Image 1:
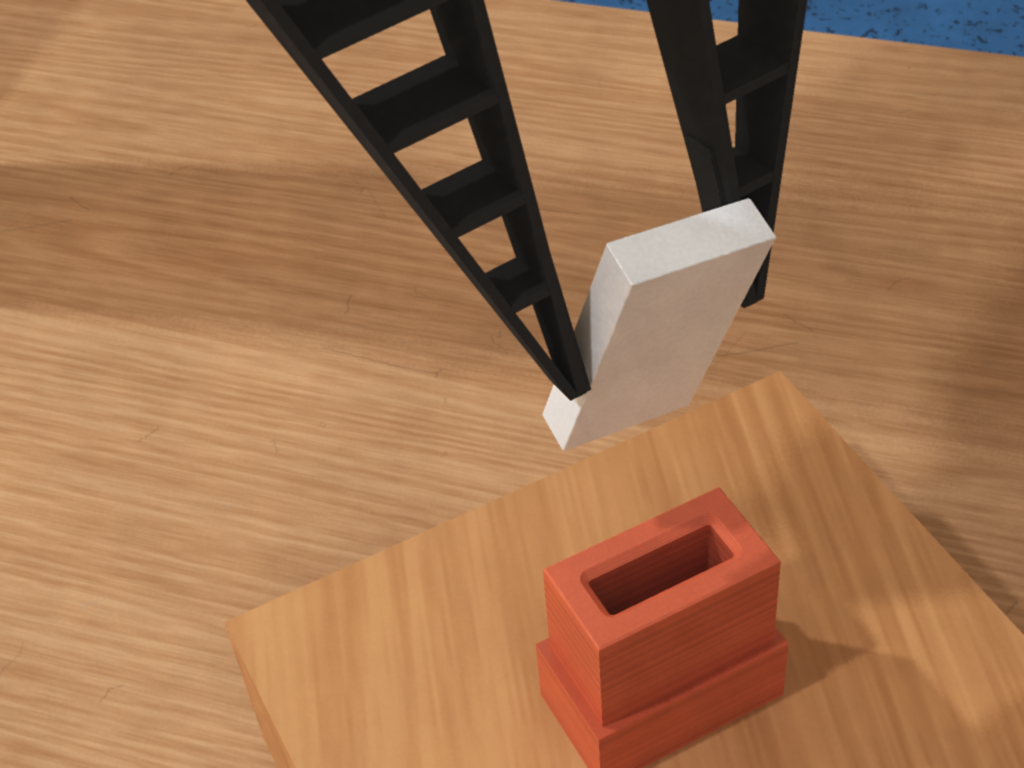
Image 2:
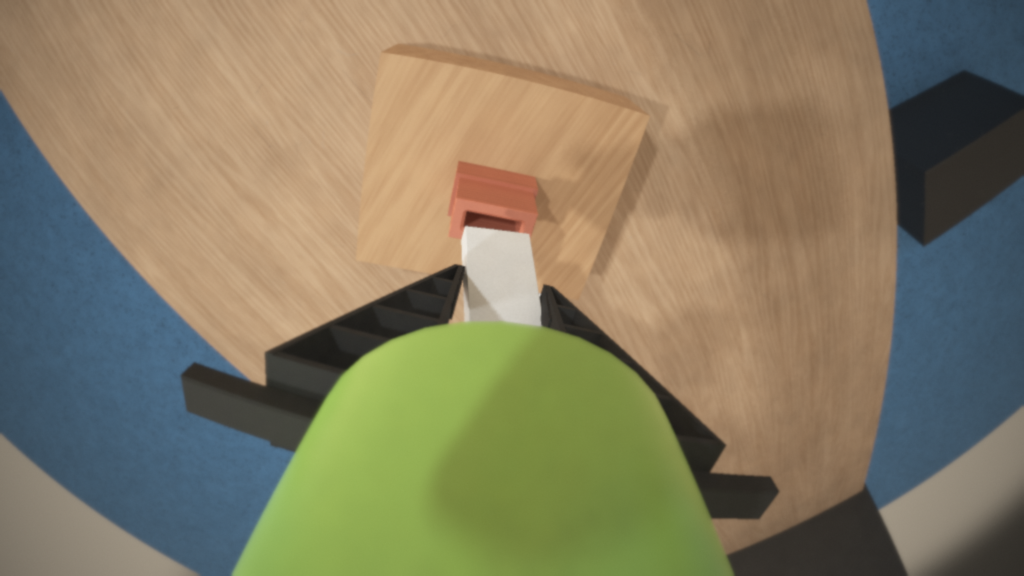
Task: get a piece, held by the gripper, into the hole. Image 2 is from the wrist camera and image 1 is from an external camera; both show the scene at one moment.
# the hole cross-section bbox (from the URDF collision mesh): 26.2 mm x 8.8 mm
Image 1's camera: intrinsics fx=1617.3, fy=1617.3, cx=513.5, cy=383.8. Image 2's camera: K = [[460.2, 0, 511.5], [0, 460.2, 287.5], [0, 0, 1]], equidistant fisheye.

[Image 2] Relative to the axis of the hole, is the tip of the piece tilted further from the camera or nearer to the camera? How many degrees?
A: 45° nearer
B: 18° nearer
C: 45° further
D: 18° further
B
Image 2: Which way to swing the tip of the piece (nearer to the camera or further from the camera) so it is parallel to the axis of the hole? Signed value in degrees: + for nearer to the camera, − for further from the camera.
-18
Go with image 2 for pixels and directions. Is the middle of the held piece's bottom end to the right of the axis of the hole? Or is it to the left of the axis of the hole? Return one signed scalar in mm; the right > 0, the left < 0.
1.1
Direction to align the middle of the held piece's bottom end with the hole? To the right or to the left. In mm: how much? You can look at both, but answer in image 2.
1.1 mm left
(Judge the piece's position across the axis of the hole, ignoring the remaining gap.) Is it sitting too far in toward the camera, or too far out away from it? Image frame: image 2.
Too far in toward the camera
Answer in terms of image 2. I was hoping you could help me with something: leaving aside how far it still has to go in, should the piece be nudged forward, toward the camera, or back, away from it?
back
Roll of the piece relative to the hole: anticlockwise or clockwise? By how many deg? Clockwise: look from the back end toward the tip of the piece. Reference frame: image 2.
0°
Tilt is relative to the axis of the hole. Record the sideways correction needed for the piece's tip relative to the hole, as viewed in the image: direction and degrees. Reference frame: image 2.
Right, 3°
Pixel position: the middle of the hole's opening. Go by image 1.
[661, 564]
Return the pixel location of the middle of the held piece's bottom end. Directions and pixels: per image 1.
[616, 409]
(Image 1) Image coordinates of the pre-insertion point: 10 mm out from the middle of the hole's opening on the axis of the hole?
[661, 530]
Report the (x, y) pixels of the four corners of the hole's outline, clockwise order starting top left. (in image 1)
[586, 577], [709, 518], [735, 551], [610, 611]
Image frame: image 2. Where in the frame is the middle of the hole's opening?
[492, 226]
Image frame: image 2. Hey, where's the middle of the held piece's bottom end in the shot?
[495, 236]
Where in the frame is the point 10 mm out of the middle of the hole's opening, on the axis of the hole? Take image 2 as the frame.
[492, 236]
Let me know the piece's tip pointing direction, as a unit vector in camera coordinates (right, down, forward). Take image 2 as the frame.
[-0.09, -0.80, 0.60]
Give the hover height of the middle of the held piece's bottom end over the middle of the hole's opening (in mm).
31.5
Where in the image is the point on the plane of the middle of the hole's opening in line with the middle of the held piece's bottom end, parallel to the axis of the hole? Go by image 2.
[494, 202]
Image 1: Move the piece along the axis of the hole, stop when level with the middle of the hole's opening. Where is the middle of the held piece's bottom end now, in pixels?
[620, 524]
